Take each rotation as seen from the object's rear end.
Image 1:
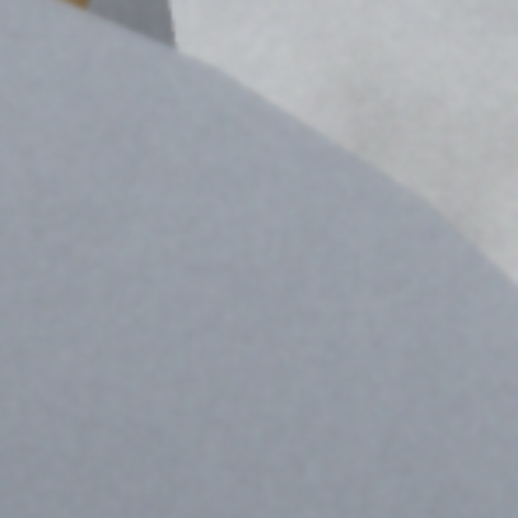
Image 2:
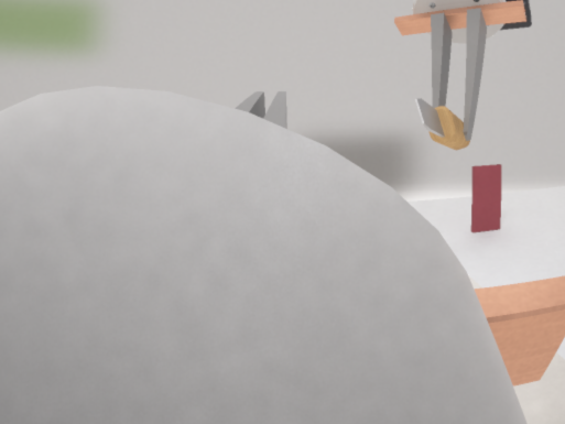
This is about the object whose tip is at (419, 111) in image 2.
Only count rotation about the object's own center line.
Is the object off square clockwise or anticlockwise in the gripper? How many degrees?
18° clockwise
